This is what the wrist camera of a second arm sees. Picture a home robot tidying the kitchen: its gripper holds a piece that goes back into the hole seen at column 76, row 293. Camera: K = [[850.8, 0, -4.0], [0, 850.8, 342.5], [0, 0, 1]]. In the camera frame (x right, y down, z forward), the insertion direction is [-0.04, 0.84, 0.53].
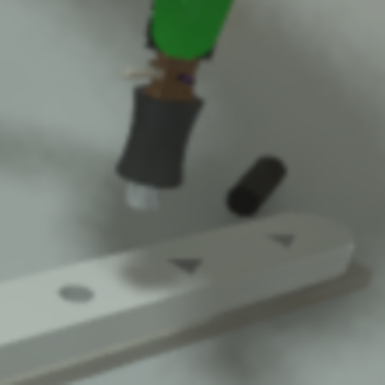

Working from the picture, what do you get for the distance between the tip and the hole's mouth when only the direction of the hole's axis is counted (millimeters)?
24.1 mm
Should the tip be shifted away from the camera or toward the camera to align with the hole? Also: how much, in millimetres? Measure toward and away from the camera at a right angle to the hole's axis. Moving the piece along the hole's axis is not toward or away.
Toward, 3.1 mm
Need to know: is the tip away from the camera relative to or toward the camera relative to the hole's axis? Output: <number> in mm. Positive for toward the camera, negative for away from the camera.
-3.1
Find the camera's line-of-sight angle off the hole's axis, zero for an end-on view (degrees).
61°
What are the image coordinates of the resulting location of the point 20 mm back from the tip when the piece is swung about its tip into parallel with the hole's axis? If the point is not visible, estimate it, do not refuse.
(153, 118)
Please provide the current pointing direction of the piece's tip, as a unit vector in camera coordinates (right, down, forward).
[-0.15, 0.85, 0.51]
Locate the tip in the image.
(141, 203)
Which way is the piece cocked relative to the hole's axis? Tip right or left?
Left
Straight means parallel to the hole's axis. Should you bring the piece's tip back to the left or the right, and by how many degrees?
The right, 6°
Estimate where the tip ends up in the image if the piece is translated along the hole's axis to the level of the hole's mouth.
(128, 293)
